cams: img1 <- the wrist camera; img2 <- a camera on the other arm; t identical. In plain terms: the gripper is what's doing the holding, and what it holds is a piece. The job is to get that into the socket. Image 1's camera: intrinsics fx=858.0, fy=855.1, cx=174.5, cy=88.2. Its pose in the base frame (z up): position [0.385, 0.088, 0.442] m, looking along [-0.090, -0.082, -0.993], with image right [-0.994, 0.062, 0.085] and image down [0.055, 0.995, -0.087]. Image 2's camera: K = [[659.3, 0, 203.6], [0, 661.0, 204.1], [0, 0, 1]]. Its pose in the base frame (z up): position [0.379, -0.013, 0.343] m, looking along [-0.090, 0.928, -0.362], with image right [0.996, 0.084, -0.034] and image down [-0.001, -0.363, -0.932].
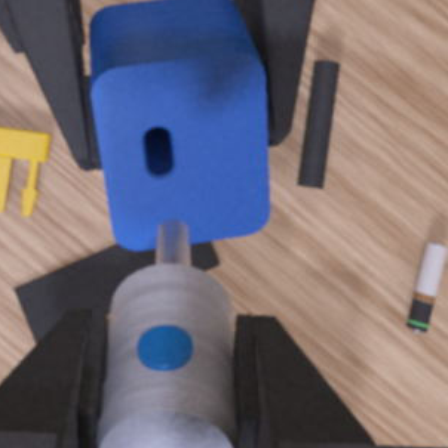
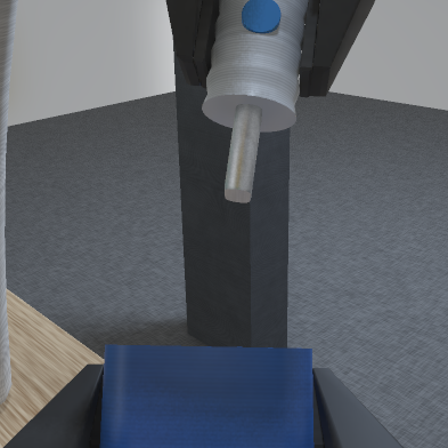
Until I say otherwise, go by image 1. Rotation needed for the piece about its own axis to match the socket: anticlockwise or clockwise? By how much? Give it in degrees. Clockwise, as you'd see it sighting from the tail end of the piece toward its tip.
2 degrees anticlockwise

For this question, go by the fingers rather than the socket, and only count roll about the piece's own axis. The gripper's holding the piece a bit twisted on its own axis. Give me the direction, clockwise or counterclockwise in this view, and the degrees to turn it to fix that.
Clockwise, 4°

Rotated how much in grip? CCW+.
+4°
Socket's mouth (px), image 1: (159, 152)
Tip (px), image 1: (174, 244)
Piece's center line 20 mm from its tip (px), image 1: (171, 334)
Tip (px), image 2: (237, 196)
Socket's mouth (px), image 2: (236, 347)
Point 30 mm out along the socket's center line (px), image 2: (237, 182)
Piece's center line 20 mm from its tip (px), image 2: (251, 95)
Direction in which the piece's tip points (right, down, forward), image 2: [-0.14, 0.97, -0.21]
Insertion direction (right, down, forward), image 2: [-0.02, 0.98, -0.22]
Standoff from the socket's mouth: 27 mm
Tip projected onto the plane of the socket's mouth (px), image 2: (236, 347)
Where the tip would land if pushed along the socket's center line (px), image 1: (159, 153)

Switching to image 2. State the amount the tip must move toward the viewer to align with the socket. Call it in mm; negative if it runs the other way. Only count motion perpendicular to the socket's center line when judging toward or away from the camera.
0
